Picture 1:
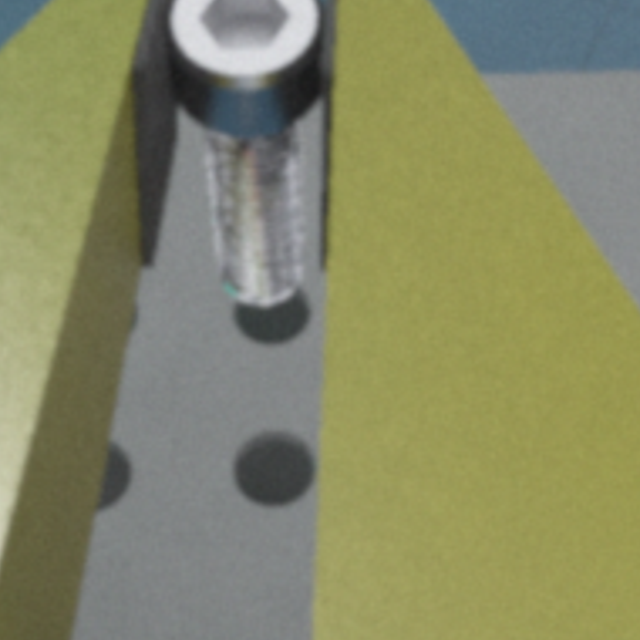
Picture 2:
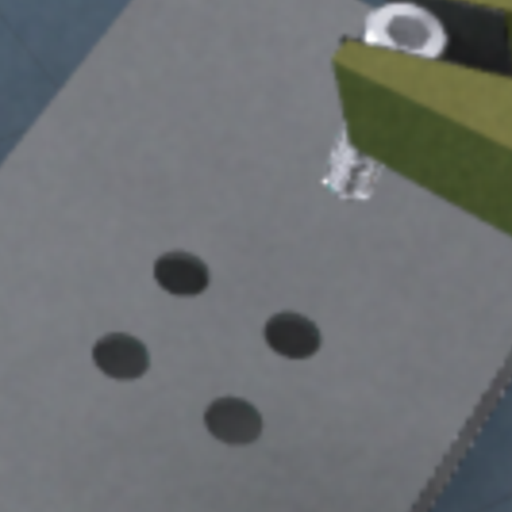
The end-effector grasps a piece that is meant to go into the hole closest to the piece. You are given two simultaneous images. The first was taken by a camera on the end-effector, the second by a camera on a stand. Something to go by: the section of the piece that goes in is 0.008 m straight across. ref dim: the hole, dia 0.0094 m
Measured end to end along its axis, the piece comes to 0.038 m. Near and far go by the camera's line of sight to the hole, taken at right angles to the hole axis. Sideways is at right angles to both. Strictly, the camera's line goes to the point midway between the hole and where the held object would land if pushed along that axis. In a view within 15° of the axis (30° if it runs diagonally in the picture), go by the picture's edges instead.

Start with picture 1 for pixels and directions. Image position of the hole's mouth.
[274, 468]
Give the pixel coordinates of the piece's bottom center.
[261, 269]
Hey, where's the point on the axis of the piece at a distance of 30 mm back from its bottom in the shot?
[248, 79]
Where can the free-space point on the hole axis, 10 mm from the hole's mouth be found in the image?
[271, 425]
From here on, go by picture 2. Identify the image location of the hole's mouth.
[292, 335]
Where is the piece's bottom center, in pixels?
[348, 180]
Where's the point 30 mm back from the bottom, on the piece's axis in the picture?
[394, 65]
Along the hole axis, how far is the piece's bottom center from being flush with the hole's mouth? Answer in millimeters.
43 mm
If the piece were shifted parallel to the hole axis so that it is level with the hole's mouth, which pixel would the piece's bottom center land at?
[298, 339]
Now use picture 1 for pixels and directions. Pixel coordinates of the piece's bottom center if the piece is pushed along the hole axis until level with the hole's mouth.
[273, 478]
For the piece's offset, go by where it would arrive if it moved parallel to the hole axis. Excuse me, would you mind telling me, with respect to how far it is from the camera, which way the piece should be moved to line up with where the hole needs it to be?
Farther from the camera
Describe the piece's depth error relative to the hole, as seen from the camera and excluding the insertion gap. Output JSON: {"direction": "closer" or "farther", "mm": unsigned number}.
{"direction": "closer", "mm": 1}
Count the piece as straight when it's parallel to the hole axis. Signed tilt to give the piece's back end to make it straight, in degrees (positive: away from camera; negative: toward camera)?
+3°
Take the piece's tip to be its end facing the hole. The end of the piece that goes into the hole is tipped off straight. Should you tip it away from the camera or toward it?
toward
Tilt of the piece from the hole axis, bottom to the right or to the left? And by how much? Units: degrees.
0°
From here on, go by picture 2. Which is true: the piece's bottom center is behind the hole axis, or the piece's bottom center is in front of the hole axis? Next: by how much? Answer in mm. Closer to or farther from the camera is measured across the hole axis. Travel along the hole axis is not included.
0 mm
